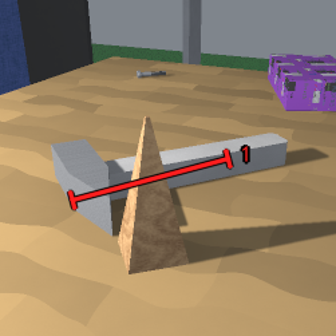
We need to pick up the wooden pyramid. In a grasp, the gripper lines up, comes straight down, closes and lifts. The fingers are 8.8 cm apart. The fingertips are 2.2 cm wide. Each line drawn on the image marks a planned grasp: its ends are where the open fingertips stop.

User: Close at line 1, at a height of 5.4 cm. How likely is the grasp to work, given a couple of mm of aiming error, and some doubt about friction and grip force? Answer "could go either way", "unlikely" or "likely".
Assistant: unlikely
